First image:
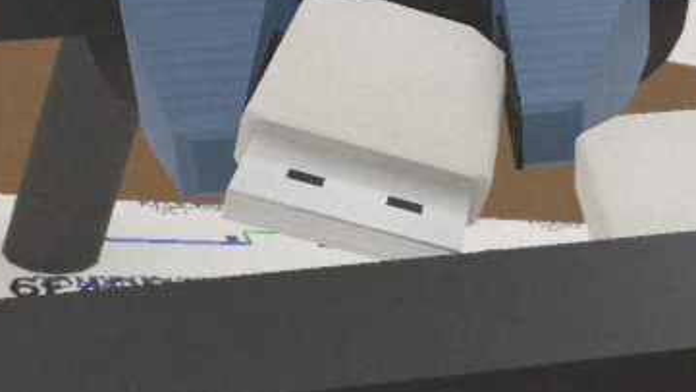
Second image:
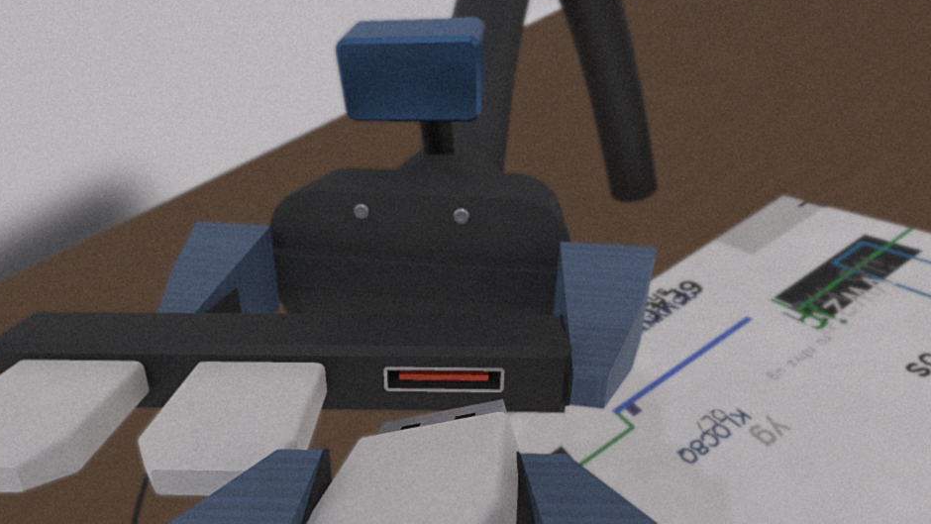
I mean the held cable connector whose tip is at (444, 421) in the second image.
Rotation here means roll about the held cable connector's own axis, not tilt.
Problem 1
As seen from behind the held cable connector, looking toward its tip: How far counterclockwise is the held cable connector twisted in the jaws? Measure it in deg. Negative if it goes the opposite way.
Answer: +18
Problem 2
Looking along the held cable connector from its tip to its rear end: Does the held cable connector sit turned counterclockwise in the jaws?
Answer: No
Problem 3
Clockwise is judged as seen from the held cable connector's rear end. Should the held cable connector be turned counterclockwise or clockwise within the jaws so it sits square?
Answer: Clockwise
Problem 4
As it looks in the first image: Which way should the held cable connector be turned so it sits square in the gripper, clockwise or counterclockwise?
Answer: Counterclockwise
